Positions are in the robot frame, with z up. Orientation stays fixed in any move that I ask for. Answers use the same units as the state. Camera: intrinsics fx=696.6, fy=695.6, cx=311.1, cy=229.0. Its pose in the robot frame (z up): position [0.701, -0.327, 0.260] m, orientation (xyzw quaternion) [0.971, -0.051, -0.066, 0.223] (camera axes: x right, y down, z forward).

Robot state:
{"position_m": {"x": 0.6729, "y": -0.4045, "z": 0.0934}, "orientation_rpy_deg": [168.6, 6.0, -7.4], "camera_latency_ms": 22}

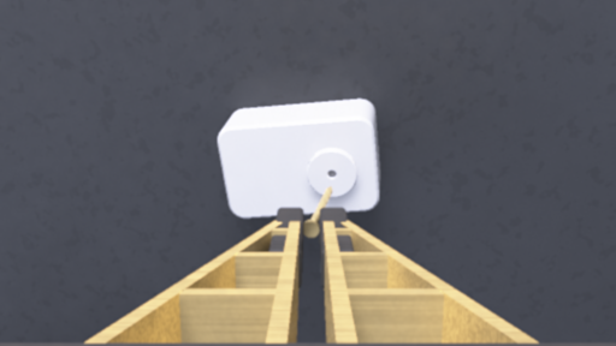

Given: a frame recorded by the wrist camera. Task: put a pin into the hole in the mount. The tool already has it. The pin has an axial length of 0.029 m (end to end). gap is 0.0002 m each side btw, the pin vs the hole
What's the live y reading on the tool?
-0.4045

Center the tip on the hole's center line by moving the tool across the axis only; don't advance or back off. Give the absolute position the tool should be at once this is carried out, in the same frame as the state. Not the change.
{"x": 0.6730, "y": -0.4024, "z": 0.0934}
